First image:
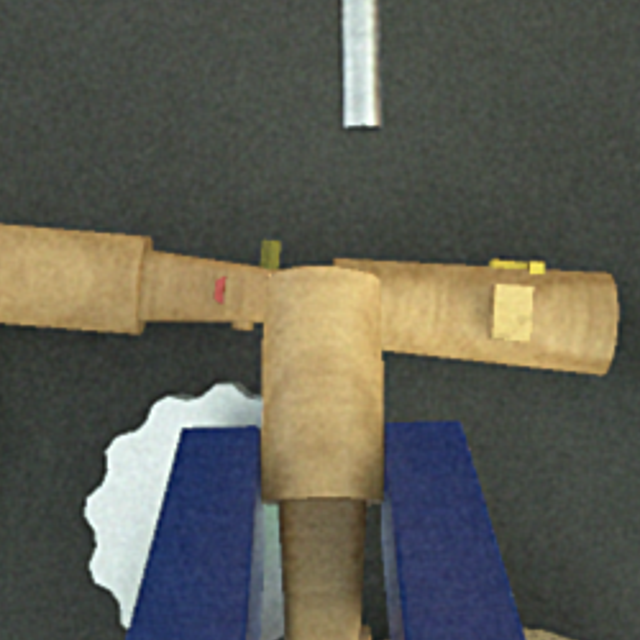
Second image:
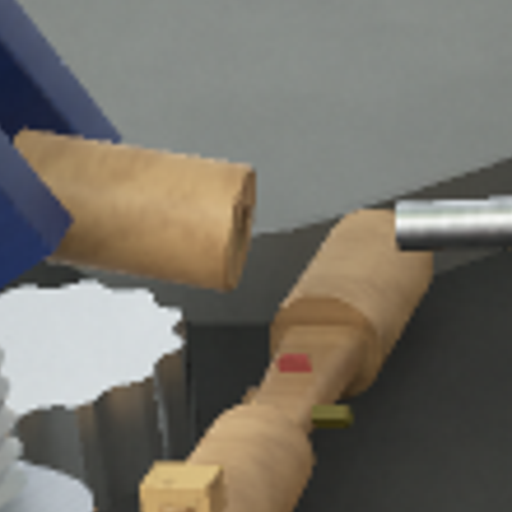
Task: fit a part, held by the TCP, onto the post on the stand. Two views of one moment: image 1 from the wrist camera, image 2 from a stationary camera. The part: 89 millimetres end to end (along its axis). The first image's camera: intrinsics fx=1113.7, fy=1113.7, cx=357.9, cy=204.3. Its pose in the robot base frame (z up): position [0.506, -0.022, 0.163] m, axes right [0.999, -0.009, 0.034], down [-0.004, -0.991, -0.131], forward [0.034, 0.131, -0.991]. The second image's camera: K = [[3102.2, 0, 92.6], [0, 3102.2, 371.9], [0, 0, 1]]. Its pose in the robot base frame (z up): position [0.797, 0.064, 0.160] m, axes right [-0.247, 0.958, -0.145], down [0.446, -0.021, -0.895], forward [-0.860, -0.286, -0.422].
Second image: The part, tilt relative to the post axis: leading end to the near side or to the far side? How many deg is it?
4.0° to the far side
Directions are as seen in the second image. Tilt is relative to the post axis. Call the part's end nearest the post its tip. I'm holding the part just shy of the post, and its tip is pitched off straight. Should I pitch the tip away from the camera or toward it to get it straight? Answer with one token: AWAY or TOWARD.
TOWARD
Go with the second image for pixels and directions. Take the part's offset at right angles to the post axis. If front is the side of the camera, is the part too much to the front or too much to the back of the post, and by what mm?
Too much to the back, 5.2 mm.
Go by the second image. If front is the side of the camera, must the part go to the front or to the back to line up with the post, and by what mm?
To the front, 5.2 mm.
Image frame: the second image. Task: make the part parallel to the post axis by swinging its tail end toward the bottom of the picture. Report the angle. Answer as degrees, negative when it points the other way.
+11.4
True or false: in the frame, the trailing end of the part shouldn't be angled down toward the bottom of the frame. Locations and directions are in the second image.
False
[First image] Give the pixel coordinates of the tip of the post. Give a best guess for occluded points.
[362, 129]
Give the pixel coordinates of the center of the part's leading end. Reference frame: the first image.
[322, 281]
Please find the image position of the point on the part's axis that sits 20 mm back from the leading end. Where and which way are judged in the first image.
[322, 456]
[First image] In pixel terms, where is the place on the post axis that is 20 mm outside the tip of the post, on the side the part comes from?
[366, 300]
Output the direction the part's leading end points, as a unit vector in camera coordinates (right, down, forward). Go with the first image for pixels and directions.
[-0.01, -0.94, 0.34]
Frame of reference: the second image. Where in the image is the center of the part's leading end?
[242, 228]
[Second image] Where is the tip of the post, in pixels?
[399, 227]
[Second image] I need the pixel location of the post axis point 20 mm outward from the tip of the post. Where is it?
[208, 234]
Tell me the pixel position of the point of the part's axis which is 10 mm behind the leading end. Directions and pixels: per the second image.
[150, 213]
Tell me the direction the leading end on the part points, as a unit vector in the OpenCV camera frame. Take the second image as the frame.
[0.97, 0.17, -0.20]
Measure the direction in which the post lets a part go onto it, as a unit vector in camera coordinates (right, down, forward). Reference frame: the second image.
[0.96, -0.03, -0.28]
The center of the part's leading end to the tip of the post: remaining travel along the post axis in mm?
17.6 mm
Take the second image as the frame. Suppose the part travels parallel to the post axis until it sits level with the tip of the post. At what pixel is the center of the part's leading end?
[408, 222]
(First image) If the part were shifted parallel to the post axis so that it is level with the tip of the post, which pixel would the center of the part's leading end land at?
[320, 132]
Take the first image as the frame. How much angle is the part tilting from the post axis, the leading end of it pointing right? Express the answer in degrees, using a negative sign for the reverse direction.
+0.7
